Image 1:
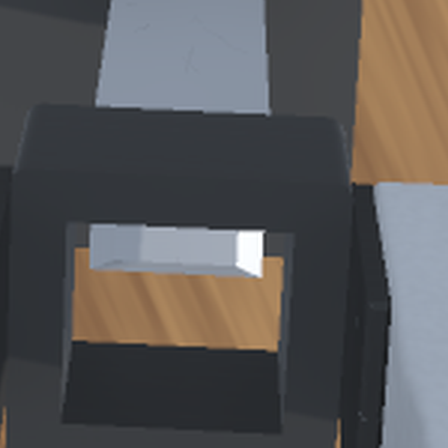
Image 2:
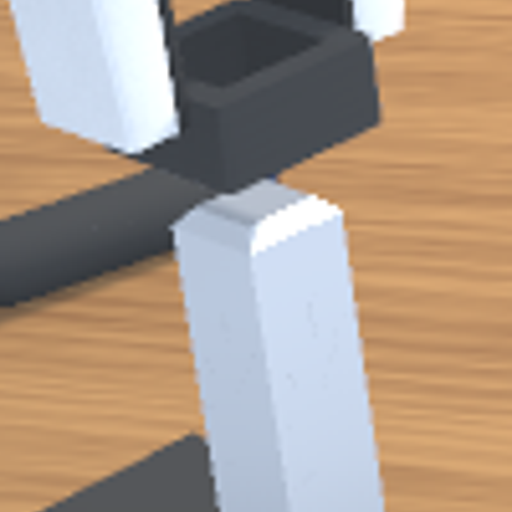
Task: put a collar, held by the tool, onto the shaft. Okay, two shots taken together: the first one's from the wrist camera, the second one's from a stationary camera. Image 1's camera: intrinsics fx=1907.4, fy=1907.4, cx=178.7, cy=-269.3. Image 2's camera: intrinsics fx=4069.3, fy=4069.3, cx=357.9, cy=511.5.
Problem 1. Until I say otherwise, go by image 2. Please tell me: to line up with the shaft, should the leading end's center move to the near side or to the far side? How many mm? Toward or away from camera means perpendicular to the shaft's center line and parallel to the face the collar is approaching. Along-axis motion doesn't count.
near side, 0.5 mm
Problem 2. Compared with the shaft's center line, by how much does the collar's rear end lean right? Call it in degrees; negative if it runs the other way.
0
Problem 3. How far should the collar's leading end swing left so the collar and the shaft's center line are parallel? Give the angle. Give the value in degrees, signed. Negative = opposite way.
0
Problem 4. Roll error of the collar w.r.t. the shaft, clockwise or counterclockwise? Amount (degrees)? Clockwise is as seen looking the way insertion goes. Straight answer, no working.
0°
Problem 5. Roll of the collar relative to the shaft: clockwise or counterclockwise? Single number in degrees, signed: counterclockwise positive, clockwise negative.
0
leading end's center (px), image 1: (179, 252)
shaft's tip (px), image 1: (177, 207)
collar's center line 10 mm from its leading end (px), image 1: (175, 328)
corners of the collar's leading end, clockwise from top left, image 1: (27, 100), (344, 116), (325, 398), (20, 383)
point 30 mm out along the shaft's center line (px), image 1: (166, 446)
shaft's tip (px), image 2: (253, 201)
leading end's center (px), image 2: (243, 136)
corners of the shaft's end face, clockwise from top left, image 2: (194, 207), (258, 177), (313, 196), (249, 227)
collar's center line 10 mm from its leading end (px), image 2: (230, 51)
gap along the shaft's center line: 7.6 mm
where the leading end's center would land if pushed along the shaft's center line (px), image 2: (253, 200)
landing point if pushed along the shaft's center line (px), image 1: (181, 202)
